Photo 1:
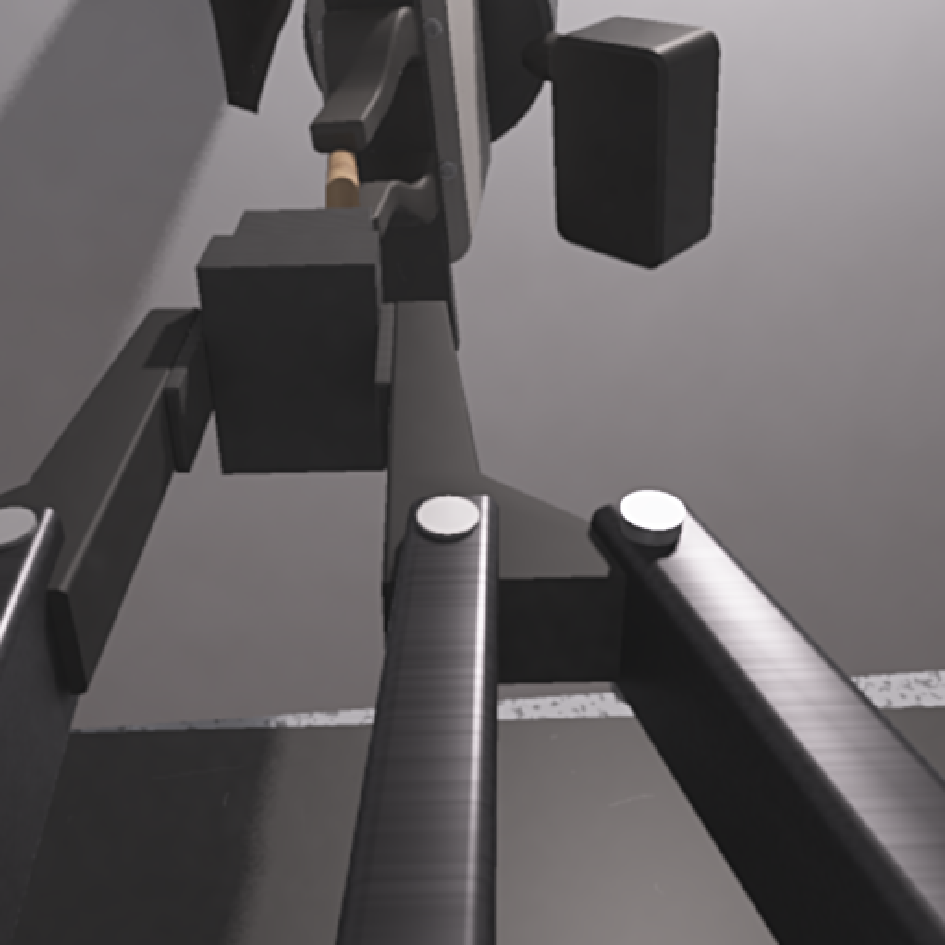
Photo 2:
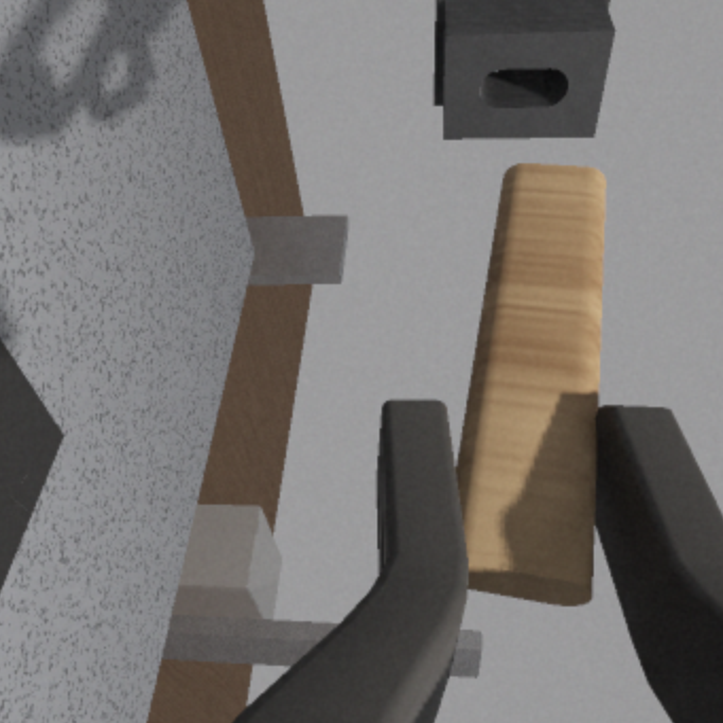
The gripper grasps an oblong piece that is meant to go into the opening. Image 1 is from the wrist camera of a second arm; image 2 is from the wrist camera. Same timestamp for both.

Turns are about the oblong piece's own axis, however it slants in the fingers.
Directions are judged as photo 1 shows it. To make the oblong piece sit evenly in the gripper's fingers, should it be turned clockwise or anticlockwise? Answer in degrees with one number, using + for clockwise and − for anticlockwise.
-7

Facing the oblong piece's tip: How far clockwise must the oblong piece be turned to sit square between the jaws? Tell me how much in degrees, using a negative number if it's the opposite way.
-7

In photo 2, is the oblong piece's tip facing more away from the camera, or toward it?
away

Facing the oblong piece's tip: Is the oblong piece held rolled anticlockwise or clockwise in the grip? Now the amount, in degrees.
7° clockwise
